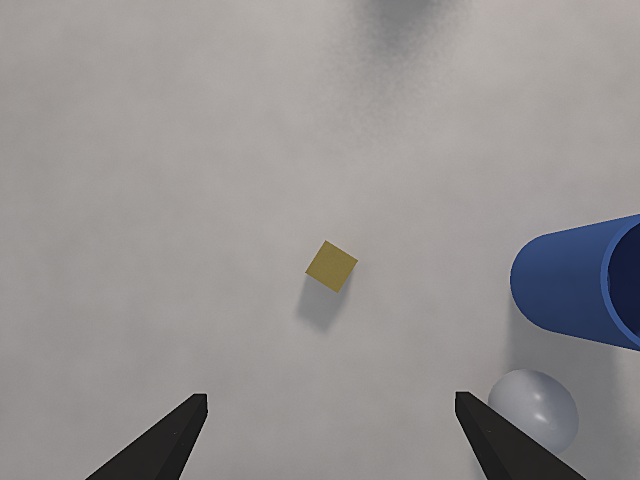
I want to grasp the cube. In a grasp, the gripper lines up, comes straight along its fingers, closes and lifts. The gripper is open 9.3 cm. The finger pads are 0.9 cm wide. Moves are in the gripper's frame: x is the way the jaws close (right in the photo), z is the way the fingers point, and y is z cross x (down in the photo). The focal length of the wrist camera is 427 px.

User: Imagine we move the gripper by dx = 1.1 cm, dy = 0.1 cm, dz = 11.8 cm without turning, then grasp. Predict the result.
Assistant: The fingers miss it, and close on air.

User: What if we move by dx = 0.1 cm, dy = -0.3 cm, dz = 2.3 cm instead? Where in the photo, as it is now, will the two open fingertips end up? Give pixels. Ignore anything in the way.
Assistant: (224, 368) and (442, 366)

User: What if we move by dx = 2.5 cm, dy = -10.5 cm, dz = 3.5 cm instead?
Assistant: (275, 125) and (500, 120)

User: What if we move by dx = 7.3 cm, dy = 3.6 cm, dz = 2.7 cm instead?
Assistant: (389, 442) and (598, 441)

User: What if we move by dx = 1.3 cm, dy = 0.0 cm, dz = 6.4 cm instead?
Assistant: (266, 336) and (444, 334)

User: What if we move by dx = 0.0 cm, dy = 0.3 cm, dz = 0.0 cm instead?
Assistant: (207, 409) and (454, 407)

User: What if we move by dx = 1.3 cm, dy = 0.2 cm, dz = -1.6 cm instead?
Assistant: (233, 435) and (509, 433)

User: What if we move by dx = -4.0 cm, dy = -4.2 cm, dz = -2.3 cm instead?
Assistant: (49, 320) and (349, 316)

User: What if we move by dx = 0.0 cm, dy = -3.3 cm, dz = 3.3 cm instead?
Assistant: (223, 294) and (435, 292)
